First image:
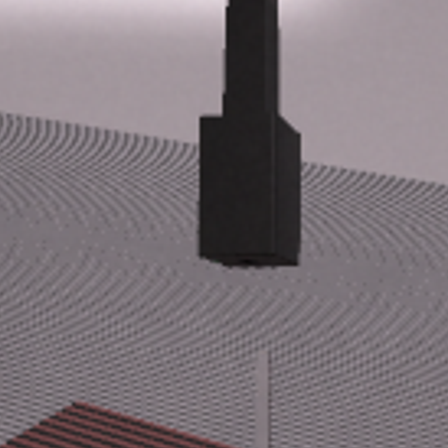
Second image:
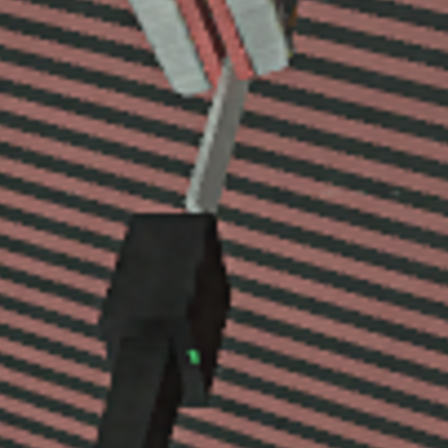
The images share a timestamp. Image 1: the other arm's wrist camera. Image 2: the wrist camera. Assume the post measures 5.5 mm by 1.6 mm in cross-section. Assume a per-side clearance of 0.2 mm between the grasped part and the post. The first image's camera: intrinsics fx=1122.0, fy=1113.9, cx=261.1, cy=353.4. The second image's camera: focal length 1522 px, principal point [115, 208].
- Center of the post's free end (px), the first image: [263, 351]
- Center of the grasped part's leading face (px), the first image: [250, 262]
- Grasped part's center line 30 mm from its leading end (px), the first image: [252, 40]
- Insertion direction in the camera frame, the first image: [-0.01, 1.00, -0.02]
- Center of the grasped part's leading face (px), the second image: [182, 256]
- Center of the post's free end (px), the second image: [197, 219]
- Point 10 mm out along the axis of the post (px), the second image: [184, 270]
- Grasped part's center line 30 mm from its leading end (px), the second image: [132, 441]
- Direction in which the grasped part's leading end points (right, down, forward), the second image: [0.21, -0.64, 0.74]
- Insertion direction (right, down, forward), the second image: [0.21, -0.63, 0.75]
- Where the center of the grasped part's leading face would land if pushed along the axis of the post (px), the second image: [198, 195]
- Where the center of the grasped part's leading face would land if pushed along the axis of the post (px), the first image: [250, 350]
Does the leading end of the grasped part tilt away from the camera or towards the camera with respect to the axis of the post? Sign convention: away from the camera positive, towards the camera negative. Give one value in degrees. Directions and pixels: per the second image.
0
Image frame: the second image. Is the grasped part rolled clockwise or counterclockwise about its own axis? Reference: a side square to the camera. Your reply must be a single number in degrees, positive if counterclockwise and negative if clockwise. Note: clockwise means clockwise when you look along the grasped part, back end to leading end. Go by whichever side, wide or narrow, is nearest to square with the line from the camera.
21
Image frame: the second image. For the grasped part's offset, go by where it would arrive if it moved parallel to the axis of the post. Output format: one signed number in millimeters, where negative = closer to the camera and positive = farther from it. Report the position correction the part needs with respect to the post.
4.0
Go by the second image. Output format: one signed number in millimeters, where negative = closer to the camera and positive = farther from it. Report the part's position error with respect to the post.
-4.0
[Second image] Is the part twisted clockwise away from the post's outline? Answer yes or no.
Yes
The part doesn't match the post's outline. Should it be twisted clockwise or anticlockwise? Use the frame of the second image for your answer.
anticlockwise
